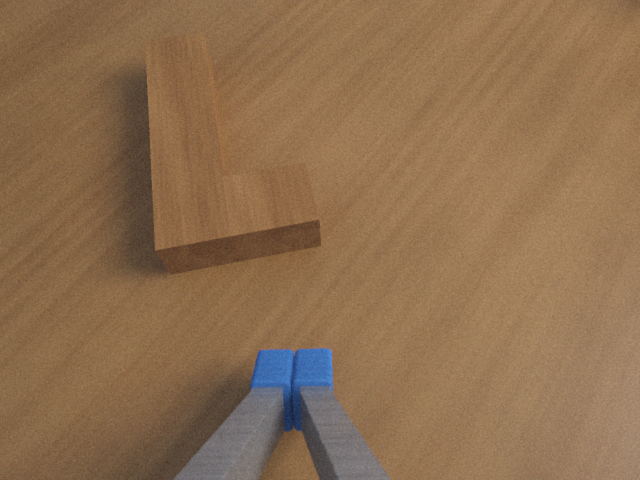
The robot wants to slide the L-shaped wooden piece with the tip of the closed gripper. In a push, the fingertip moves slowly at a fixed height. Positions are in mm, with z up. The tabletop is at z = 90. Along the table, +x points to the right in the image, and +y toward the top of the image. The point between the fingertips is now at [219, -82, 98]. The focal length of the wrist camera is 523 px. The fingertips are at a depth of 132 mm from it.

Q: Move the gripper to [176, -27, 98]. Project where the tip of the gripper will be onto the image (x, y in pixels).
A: [161, 194]

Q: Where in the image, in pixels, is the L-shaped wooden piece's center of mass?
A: [206, 156]

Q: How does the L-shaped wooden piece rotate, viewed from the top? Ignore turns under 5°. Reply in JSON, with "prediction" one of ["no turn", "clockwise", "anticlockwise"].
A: {"prediction": "clockwise"}

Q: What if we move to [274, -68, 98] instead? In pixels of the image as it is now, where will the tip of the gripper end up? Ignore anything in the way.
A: [505, 315]

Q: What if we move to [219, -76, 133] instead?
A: [283, 292]

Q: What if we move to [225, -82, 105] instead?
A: [321, 363]
